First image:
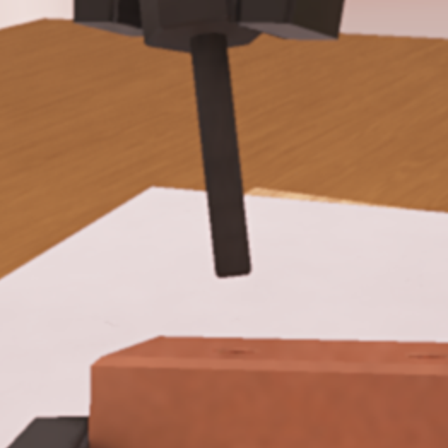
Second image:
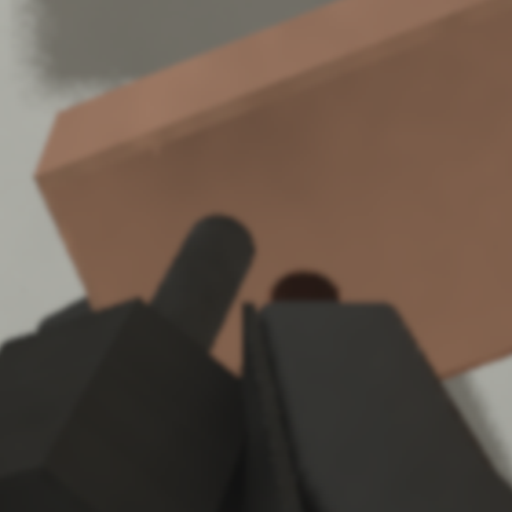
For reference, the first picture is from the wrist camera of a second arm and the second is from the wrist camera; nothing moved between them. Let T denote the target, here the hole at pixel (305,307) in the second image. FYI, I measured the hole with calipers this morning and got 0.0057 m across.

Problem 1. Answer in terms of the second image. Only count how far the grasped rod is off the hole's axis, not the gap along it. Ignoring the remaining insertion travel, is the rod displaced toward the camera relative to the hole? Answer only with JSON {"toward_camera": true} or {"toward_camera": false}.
{"toward_camera": true}
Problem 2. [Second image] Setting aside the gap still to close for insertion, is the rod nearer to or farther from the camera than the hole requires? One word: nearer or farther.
nearer
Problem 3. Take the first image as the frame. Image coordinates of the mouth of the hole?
[236, 350]
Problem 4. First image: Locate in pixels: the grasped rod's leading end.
[234, 277]
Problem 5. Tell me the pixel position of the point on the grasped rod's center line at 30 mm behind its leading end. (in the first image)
[210, 64]
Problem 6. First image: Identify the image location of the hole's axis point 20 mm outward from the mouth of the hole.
[237, 194]
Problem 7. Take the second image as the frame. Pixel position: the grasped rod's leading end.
[221, 245]
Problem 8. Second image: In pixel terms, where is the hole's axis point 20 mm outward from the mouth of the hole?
[304, 412]
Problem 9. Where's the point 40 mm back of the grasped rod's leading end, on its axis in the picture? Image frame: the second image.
[101, 479]
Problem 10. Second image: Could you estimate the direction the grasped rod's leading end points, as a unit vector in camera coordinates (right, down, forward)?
[0.28, -0.18, 0.94]
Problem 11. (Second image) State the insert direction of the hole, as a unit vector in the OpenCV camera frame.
[0.15, -0.18, 0.97]
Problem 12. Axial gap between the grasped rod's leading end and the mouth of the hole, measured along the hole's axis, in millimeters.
8.9 mm
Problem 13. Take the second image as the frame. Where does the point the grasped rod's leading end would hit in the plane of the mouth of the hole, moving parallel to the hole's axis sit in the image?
[226, 206]
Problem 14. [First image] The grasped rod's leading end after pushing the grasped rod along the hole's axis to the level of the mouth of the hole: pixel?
[233, 342]
